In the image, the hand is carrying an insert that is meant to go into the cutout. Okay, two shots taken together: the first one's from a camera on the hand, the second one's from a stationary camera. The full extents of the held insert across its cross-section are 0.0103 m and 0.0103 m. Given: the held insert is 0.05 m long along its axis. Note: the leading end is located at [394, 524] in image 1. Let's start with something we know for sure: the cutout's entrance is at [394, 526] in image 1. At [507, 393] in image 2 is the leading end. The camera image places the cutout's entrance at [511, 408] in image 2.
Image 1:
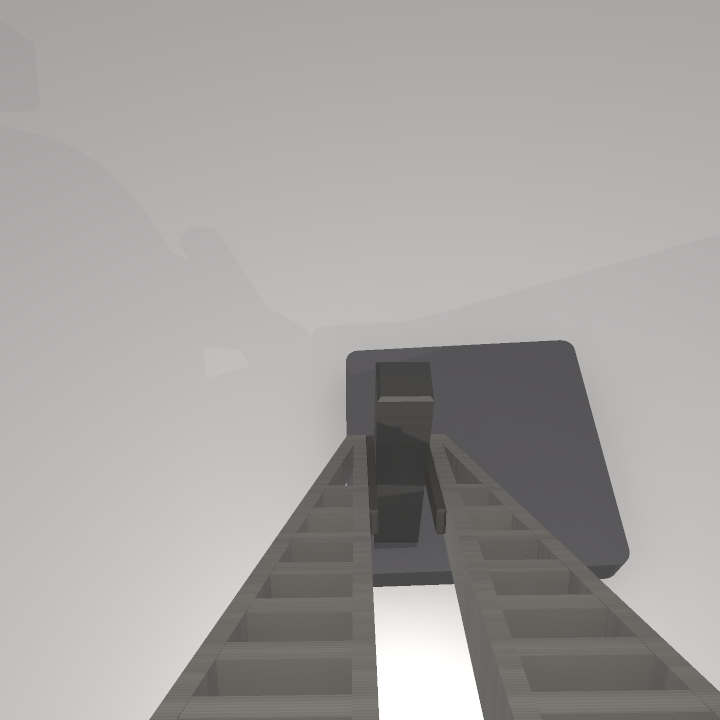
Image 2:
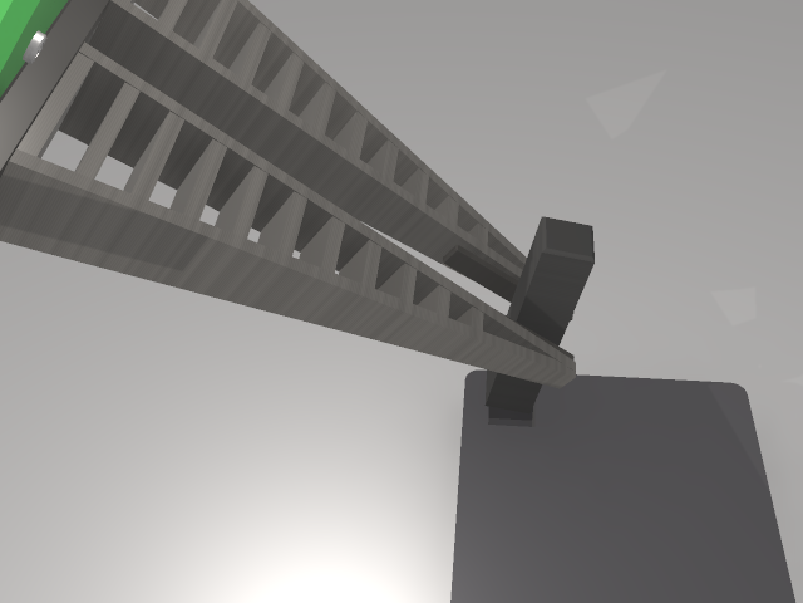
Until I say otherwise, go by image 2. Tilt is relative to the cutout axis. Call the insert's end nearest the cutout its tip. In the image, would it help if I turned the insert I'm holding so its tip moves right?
Yes
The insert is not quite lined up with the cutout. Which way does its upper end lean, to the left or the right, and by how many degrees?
To the right, 11.2°
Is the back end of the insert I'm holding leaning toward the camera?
Yes.
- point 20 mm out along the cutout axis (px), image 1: [393, 494]
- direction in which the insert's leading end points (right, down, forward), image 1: [0.00, 0.73, 0.69]
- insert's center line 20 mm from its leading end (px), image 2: [529, 336]
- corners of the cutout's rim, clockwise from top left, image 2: [489, 390], [534, 392], [535, 427], [488, 424]
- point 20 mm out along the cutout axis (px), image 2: [516, 347]
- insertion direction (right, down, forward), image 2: [0.03, 0.74, 0.67]
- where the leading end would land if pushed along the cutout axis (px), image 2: [506, 408]
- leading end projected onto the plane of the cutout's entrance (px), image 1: [395, 531]
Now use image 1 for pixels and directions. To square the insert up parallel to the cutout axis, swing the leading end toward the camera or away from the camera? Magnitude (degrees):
11.1 degrees away
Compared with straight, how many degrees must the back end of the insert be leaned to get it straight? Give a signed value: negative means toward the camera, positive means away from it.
-11.1°
